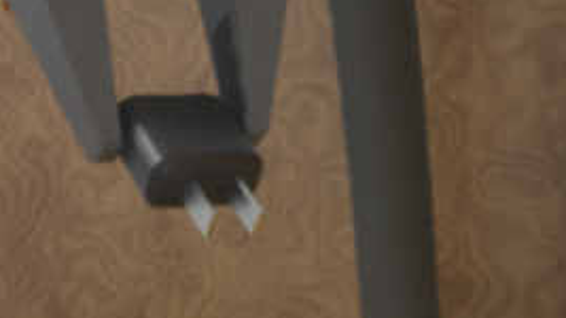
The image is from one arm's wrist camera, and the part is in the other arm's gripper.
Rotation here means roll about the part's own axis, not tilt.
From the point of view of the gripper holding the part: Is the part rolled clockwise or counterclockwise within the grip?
counterclockwise

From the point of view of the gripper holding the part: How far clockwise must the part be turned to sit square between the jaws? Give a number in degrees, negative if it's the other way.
6

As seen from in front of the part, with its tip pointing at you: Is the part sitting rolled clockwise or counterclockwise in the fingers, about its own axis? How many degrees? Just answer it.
clockwise, 6°
